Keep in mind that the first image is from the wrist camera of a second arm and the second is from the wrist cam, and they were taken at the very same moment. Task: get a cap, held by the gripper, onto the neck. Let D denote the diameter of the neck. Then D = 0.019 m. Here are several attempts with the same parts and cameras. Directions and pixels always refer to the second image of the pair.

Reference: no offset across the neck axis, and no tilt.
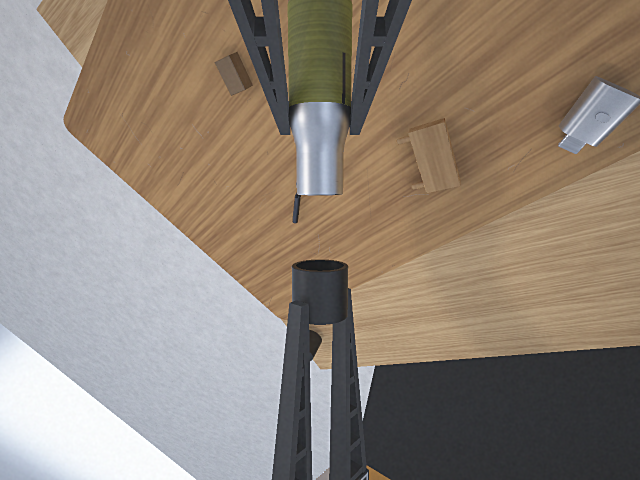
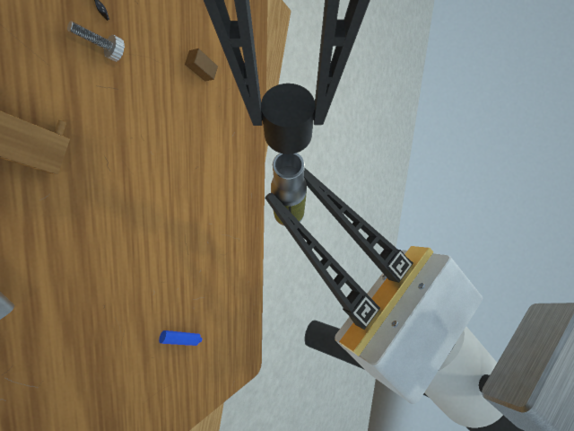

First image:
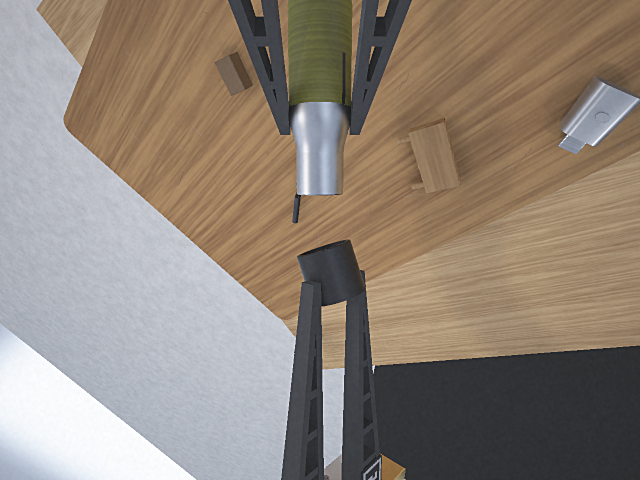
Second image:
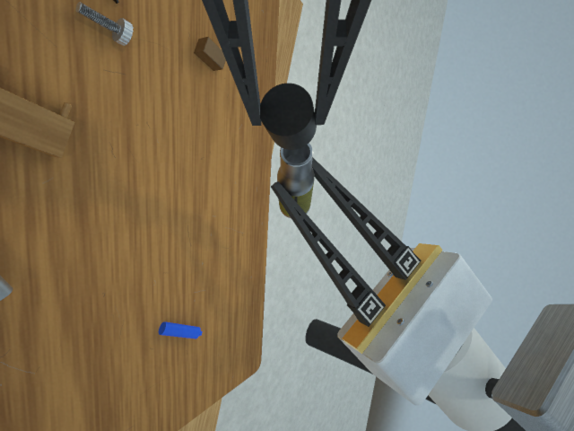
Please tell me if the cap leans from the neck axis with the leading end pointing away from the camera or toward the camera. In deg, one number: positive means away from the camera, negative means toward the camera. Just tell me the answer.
16.9

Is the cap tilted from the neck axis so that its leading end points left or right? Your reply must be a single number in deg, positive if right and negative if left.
7.8

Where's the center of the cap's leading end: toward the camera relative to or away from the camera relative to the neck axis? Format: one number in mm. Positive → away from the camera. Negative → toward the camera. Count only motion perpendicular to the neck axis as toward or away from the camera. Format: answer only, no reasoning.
0.1
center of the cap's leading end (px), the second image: (292, 126)
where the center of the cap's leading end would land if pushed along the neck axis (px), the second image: (292, 151)
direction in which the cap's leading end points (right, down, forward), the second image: [0.15, 0.08, 0.99]

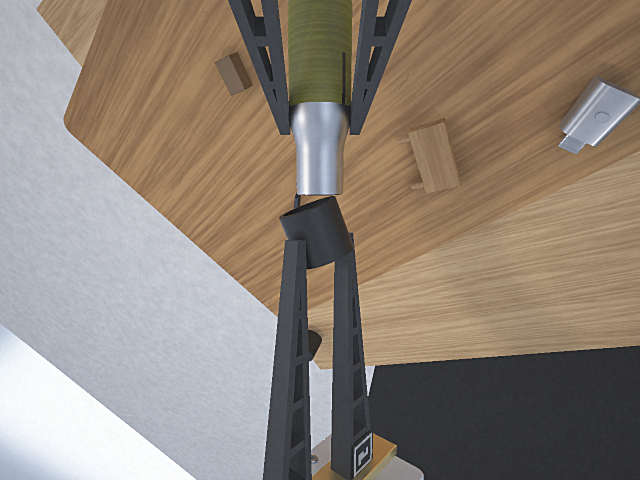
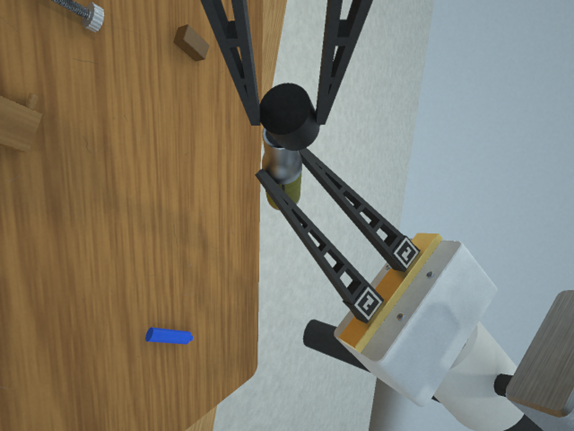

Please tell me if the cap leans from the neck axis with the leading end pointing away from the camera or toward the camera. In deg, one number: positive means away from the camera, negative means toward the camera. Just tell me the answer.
13.5

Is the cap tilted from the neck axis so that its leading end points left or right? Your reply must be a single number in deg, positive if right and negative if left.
16.0

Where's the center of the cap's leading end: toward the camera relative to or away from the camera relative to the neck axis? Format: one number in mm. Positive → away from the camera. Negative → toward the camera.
-0.3
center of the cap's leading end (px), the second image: (296, 128)
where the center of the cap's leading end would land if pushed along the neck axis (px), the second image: (296, 133)
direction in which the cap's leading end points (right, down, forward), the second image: [0.28, 0.14, 0.95]

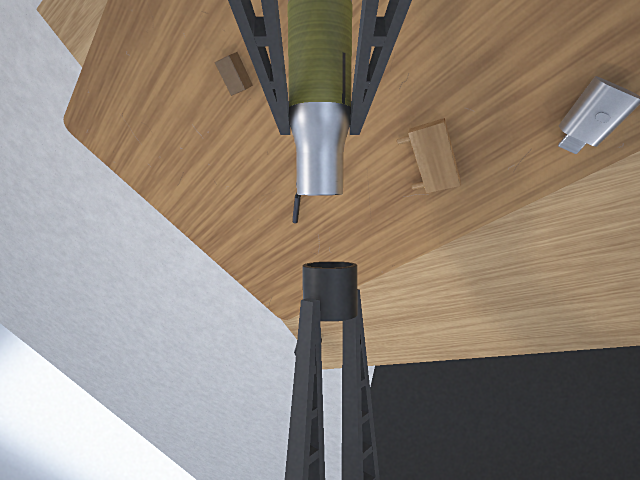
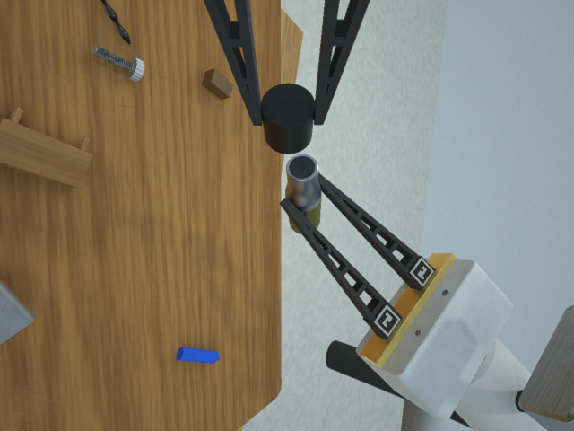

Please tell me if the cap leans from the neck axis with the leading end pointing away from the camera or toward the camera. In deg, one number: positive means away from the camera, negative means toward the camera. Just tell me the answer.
4.2

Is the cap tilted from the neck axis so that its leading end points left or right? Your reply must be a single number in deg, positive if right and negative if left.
-3.2

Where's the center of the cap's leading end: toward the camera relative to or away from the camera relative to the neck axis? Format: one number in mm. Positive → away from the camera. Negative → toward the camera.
0.0
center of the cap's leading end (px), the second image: (288, 134)
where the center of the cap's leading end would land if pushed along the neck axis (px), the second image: (291, 168)
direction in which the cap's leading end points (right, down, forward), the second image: [0.01, 0.37, 0.93]

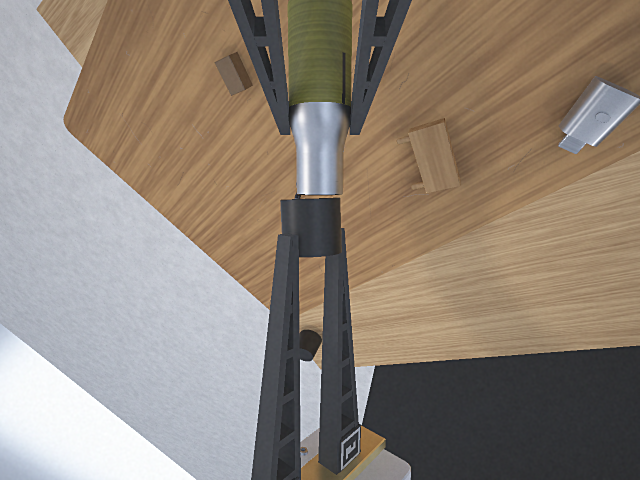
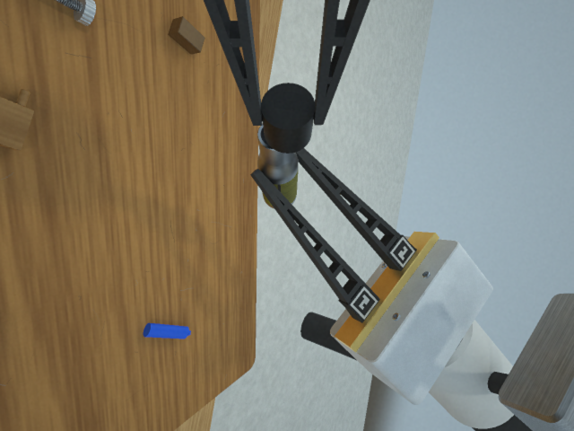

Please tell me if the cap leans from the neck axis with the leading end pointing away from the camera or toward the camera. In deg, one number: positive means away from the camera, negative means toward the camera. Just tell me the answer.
3.2

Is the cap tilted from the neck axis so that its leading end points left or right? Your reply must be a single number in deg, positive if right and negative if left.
-0.4

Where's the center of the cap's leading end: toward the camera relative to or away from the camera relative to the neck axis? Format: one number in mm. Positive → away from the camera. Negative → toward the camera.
-0.3
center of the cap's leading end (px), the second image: (287, 132)
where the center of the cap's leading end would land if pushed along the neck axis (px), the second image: (287, 133)
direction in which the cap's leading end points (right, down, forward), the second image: [0.00, 0.29, 0.96]
